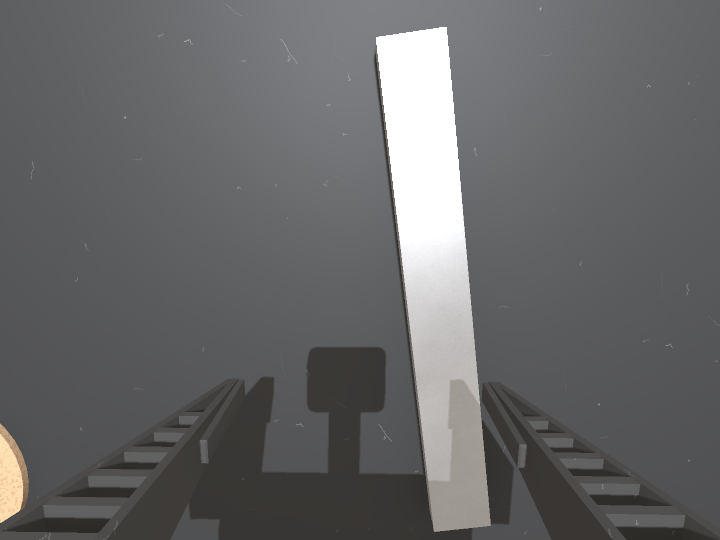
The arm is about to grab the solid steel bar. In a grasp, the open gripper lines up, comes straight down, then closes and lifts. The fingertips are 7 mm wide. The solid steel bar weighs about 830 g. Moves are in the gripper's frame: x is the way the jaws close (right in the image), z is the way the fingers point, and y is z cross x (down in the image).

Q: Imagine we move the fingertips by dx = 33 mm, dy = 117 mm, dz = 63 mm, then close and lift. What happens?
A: The fingers miss it, and close on air.

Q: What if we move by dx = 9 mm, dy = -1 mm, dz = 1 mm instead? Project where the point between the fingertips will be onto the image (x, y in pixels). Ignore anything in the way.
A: (387, 385)

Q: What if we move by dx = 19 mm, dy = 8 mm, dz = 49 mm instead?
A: (404, 358)

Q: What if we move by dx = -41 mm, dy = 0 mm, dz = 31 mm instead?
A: (265, 354)
